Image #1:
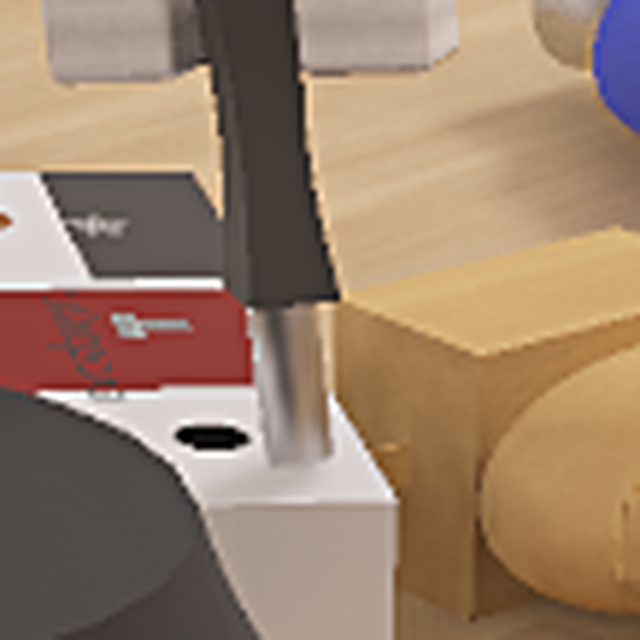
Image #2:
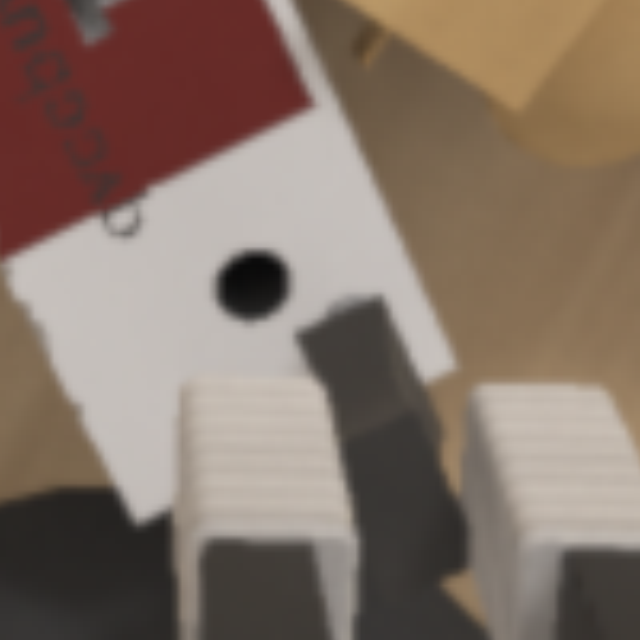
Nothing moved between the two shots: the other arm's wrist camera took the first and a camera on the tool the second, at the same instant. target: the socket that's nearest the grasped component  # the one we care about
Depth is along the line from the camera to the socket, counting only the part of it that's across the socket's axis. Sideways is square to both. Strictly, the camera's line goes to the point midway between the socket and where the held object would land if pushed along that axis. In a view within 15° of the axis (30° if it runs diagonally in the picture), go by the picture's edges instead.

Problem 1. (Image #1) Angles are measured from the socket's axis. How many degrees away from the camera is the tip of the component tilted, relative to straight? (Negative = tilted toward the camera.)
-7.9°

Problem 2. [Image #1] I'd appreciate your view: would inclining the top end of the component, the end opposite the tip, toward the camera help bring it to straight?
Yes

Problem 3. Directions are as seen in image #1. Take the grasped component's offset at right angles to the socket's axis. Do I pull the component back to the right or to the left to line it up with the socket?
left

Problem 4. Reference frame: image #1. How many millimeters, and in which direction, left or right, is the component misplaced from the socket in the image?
5.9 mm, right

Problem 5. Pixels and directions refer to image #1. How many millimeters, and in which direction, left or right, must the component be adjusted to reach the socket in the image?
5.9 mm, left

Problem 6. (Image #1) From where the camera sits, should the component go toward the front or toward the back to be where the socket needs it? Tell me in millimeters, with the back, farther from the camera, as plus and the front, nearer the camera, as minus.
+4.7 mm

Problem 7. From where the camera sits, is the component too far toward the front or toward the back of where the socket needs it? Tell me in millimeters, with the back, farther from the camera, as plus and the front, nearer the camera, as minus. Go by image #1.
-4.7 mm

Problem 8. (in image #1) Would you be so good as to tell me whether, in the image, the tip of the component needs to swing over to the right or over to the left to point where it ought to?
It needs to swing 7.2° over to the left.

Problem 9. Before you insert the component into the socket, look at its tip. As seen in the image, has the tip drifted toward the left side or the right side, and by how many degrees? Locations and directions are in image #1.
The right side, 7.2 degrees

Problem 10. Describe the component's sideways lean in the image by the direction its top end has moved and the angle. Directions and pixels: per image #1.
Left, 7.2°
